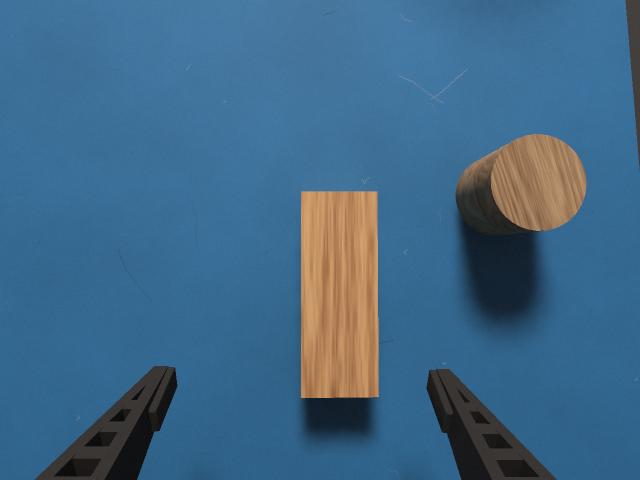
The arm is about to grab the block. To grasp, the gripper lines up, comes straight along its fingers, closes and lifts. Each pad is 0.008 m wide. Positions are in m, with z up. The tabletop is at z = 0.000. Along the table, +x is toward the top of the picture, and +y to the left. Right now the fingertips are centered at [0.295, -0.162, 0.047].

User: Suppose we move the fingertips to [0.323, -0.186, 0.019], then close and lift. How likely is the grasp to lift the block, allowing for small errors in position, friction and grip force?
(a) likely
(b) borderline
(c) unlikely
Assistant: b
